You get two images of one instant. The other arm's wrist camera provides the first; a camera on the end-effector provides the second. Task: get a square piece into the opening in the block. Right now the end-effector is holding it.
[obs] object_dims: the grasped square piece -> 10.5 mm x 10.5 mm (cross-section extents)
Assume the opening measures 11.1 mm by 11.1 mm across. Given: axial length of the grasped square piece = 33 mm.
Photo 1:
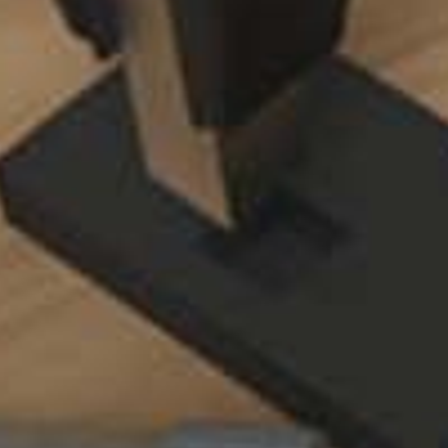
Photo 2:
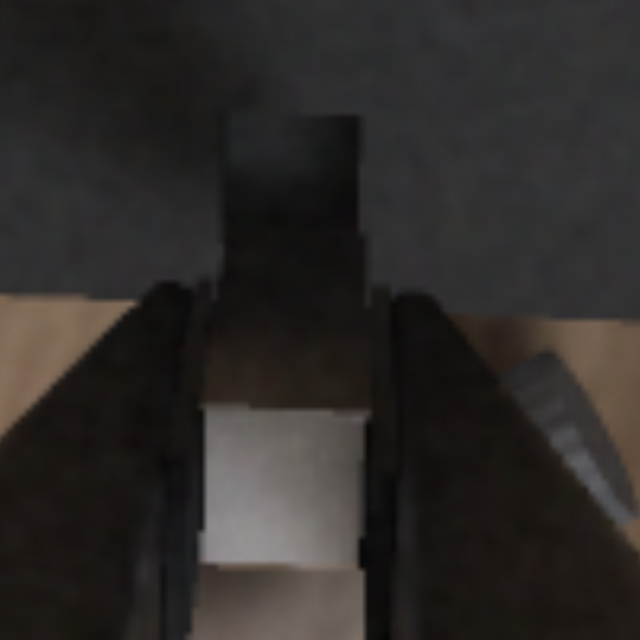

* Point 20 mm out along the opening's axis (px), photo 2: x=274, y=269
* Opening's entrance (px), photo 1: x=273, y=238
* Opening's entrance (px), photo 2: x=290, y=179
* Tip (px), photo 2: x=295, y=295
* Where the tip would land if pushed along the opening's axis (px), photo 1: x=251, y=270
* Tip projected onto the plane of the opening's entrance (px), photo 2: x=304, y=230

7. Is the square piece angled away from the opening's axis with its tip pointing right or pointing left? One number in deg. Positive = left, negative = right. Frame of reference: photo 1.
1
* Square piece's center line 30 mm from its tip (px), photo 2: x=284, y=473
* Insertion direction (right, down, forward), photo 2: [0.04, -0.20, 0.98]

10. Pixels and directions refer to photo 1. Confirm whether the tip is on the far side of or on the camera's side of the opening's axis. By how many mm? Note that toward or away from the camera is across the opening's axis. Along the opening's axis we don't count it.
Camera's side, 3.6 mm

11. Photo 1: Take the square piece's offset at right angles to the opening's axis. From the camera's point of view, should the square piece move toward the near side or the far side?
Toward the far side.

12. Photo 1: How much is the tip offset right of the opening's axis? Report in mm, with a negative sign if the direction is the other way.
-2.6

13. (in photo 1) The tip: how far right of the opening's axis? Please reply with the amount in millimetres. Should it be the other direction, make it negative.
-2.6
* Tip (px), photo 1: x=231, y=171
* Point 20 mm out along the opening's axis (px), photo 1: x=244, y=91
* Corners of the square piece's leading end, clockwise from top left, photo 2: x=227, y=225, x=368, y=231, x=362, y=363, x=223, y=358
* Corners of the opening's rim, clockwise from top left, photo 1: x=191, y=244, x=272, y=177, x=355, y=231, x=274, y=300
